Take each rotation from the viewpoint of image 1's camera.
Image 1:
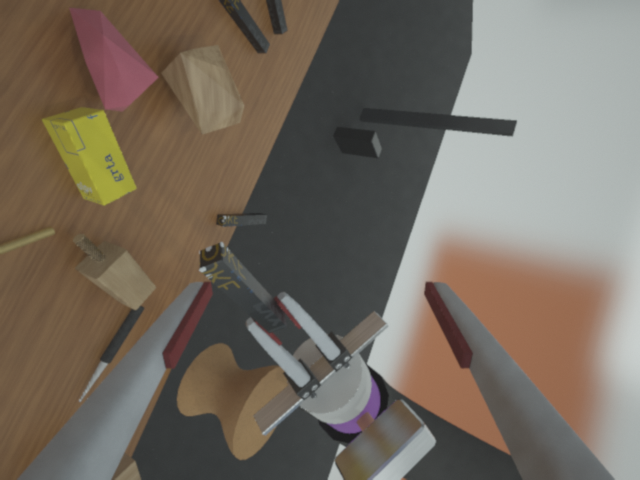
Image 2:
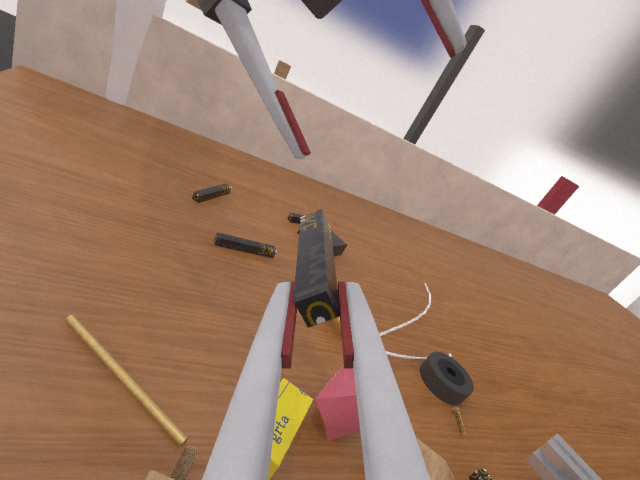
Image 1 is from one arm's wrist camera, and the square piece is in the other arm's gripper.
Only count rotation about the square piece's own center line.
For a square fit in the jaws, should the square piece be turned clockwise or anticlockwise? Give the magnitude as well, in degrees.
Anticlockwise, 23 deg
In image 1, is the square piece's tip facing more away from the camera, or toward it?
Toward
